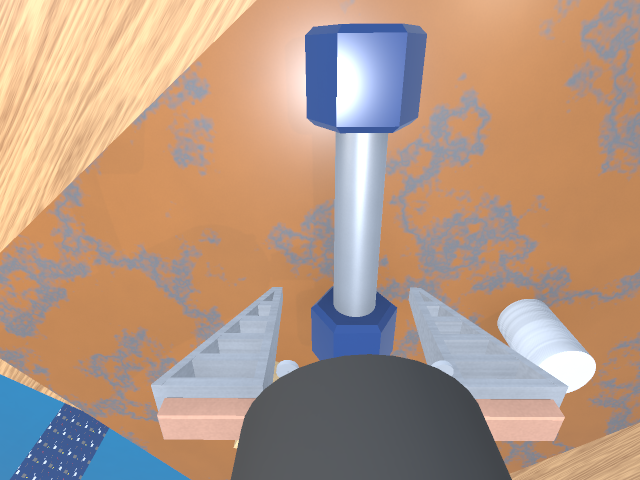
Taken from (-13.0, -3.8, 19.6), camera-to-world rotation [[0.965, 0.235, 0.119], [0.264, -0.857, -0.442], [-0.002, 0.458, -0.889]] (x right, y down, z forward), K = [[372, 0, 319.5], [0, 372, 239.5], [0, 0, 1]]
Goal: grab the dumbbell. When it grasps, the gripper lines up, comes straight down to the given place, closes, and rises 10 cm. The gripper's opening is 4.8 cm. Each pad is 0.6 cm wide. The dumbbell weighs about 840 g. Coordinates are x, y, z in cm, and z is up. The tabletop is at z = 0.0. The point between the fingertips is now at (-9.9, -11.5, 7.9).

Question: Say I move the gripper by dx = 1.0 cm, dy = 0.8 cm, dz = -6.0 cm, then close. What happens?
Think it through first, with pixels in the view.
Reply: Open fingertips: (315, 217) and (408, 218)
Their height above the table: 2.0 cm
Way in: clear.
The fingers overlap it by 1.4 cm from their tips.
Width at the pads: 2.3 cm
Once gripped, the pads press on it head-on.
Weight: about 840 g
Center of mass: (357, 224), 0.3 cm horizontally from the middle of where it's gripped
The pads can hold that.
Answer: It's held firmly, and lifts cleanly.
